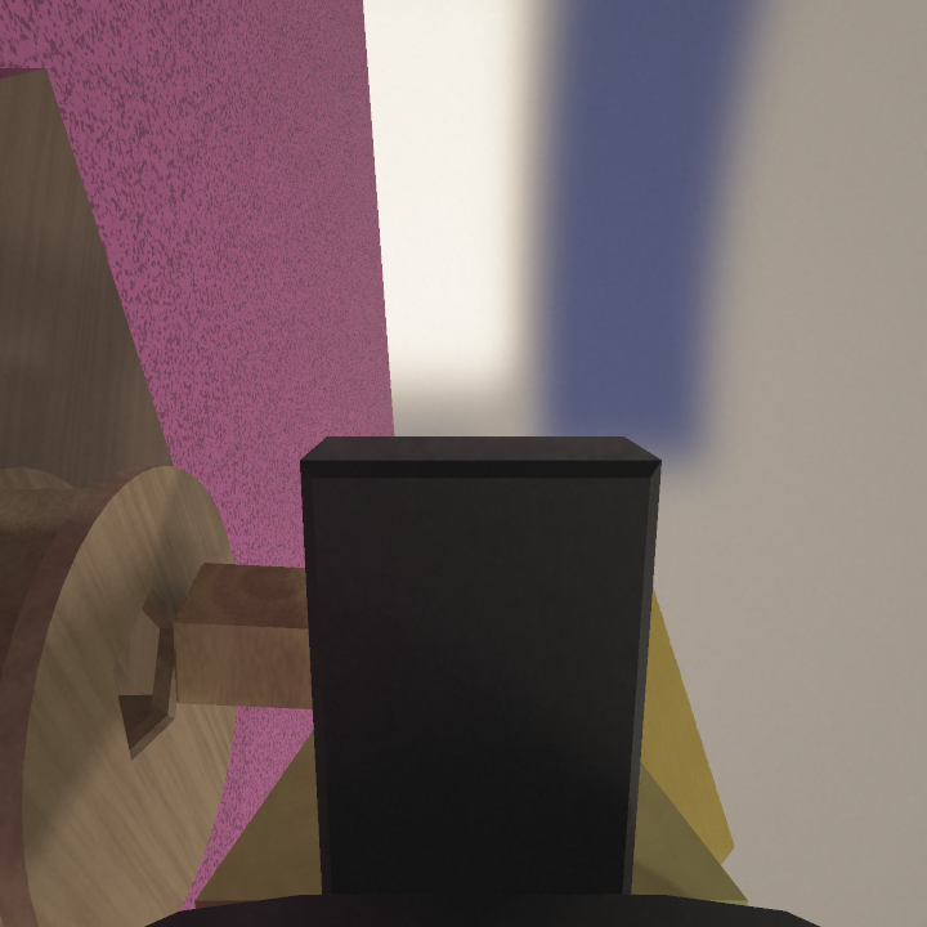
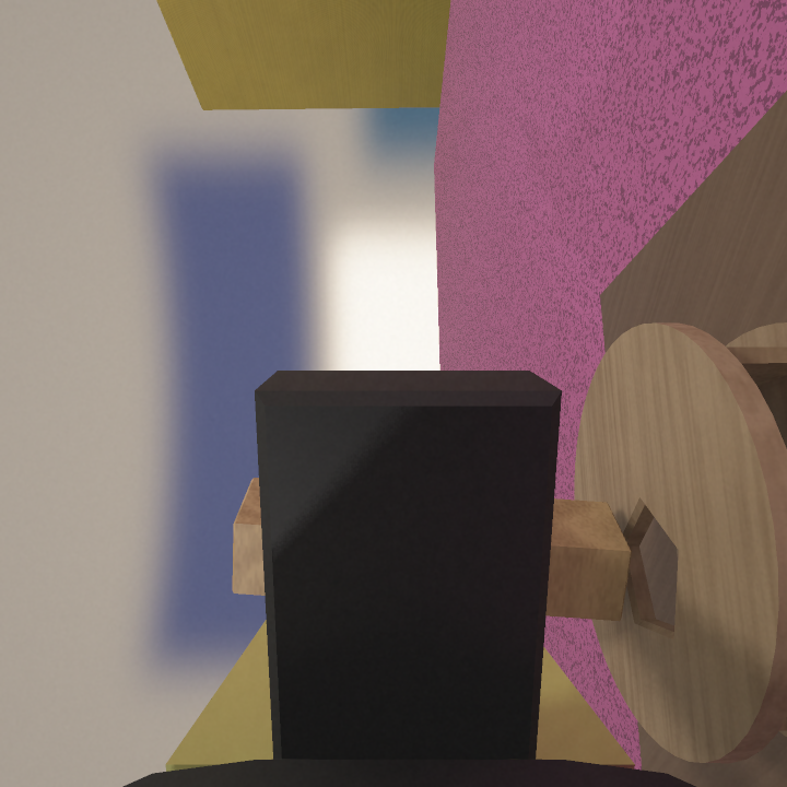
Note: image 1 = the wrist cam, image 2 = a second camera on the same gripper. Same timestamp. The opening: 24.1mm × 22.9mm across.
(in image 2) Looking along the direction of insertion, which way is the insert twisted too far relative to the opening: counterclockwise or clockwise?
clockwise
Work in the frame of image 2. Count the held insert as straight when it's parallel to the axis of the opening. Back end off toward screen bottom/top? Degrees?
Toward screen top, 4°
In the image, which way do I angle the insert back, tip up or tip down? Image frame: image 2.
Tip up
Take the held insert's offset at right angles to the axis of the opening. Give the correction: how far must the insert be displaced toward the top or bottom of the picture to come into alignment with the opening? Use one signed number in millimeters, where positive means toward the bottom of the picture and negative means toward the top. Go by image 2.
+1.4 mm
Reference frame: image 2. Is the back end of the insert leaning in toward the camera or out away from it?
toward
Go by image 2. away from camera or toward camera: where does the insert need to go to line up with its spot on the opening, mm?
toward camera, 8.2 mm
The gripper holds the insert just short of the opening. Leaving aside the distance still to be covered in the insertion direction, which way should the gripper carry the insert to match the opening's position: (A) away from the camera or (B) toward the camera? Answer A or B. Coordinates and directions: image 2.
B
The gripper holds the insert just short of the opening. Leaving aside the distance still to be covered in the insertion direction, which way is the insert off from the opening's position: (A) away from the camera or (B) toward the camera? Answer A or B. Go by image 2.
A
